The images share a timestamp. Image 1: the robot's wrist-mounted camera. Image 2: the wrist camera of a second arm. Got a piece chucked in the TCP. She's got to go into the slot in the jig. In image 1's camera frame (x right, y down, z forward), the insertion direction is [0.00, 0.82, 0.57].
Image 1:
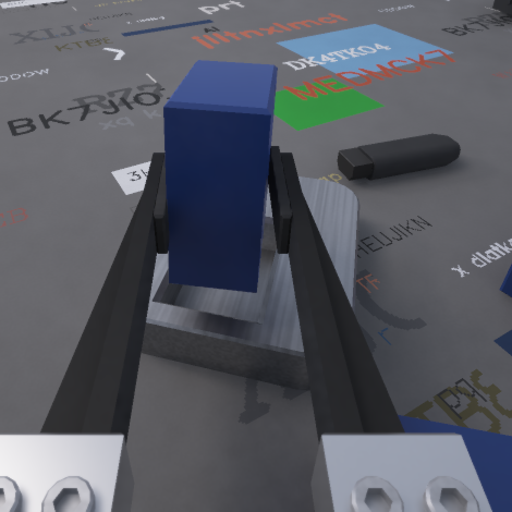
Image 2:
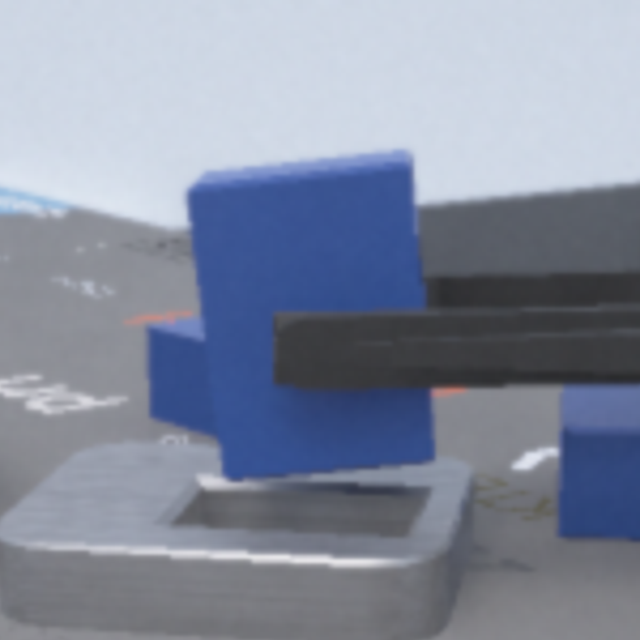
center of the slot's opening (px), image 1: x=226, y=256
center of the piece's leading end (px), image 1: x=222, y=248
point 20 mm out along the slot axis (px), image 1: x=227, y=198
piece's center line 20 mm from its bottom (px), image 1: x=224, y=180
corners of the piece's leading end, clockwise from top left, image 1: x=197, y=213, x=261, y=219, x=252, y=292, x=173, y=283
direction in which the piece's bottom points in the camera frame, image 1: [-0.03, 0.87, 0.48]
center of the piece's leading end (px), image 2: x=332, y=457
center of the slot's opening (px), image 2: x=297, y=505
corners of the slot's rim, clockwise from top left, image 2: x=202, y=478, x=424, y=488, x=403, y=534, x=164, y=522
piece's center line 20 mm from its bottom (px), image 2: x=319, y=331
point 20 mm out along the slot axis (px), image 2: x=296, y=381
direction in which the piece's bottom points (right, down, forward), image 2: [0.11, 0.91, 0.40]
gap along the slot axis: 8.0 mm
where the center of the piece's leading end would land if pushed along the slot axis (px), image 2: x=332, y=506
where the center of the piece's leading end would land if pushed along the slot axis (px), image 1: x=222, y=270

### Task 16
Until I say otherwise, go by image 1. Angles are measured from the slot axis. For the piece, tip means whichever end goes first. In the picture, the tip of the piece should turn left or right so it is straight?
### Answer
right

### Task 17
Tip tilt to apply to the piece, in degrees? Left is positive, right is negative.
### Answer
-2°

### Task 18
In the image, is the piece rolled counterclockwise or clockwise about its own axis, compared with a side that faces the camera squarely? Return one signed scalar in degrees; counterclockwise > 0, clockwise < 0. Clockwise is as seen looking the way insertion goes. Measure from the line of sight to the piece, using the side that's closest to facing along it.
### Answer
-7

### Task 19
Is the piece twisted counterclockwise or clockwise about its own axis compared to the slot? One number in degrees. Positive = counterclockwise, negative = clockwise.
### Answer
+7

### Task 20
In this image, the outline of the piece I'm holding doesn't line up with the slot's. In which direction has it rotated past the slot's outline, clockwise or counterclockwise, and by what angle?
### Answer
Counterclockwise, 7°.

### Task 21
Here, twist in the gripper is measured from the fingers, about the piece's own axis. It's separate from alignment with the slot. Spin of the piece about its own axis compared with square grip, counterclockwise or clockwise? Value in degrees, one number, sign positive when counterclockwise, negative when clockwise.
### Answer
-8

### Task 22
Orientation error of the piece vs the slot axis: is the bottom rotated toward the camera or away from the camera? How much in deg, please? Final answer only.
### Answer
6 degrees toward

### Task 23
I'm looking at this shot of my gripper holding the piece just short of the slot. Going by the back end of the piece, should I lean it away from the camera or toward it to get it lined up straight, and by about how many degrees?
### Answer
Toward the camera, 6°

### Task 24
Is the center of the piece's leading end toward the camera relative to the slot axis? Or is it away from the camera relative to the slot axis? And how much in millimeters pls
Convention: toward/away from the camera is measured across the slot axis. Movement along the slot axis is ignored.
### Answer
5.6 mm toward

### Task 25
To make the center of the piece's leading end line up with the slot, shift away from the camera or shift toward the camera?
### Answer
away
